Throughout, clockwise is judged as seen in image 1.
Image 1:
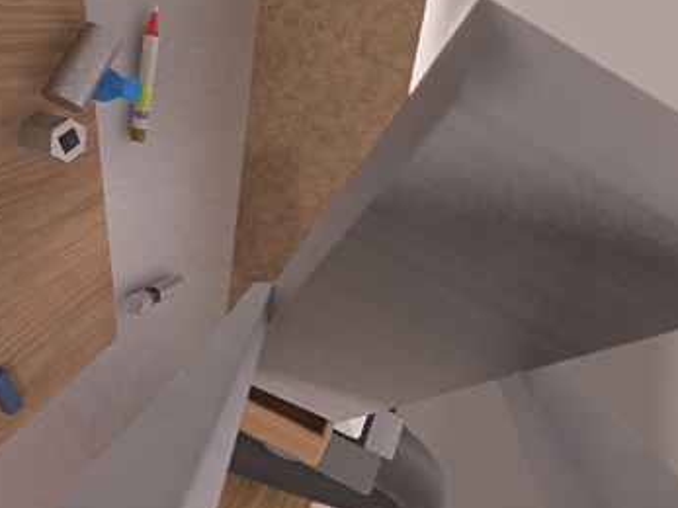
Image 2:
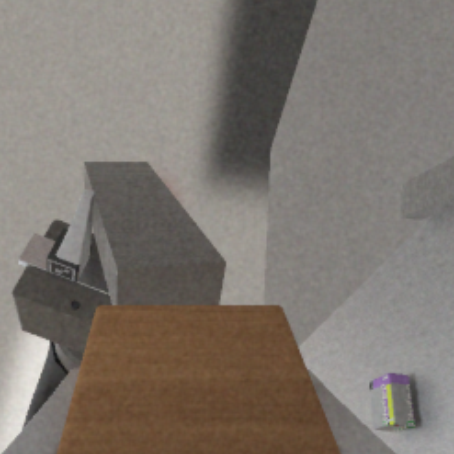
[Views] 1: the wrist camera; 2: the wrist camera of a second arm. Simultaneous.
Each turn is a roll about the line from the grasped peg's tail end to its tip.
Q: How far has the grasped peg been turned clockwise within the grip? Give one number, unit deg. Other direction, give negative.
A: 17
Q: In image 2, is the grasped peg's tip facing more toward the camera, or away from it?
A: Toward
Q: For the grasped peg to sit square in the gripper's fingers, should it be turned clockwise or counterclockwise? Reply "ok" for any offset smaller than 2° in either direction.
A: Counterclockwise
